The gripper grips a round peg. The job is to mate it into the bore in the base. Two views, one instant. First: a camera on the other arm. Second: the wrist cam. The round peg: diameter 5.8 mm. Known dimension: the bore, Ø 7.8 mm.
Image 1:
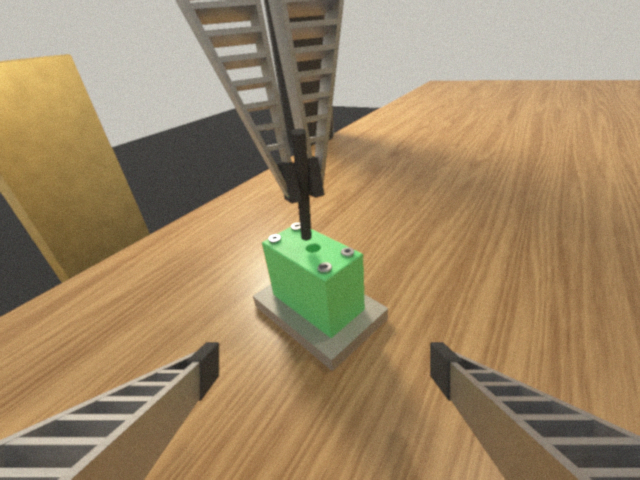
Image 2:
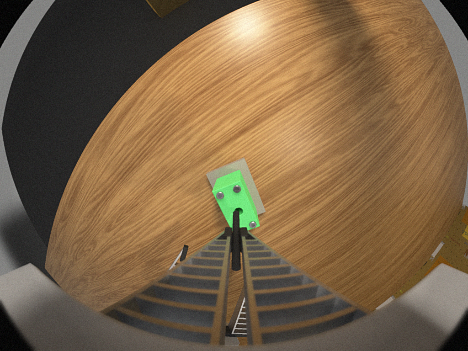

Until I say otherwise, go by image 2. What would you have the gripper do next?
Tilt the round peg's back end 9.5 degrees toward the camera, pivoting on its tip. Shift the round peg 0.002 m right and 0.002 m away from the camera. Then push it straight in.
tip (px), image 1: (306,237)
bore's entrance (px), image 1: (313,247)
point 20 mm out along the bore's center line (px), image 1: (308,214)
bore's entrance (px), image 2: (238,211)
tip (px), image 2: (236,213)
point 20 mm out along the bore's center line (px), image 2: (238,223)
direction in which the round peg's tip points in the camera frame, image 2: [0.00, -0.42, 0.91]
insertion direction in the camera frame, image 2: [0.00, -0.26, 0.96]
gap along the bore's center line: 0.006 m
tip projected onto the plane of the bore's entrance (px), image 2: (236,209)
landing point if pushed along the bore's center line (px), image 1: (307,247)
